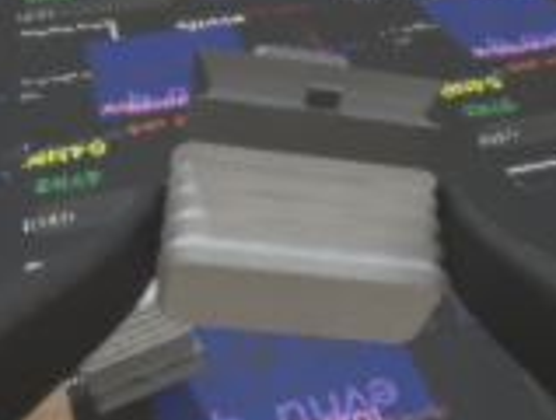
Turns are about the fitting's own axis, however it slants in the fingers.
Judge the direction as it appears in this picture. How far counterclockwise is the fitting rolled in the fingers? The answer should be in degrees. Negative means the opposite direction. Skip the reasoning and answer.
-10.8
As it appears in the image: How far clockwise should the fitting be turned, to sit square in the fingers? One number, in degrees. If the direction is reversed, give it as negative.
-10.8
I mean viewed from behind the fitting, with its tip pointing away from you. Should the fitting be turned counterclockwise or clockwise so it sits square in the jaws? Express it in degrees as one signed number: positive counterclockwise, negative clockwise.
10.8
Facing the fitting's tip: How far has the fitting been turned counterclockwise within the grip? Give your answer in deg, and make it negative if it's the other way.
10.8
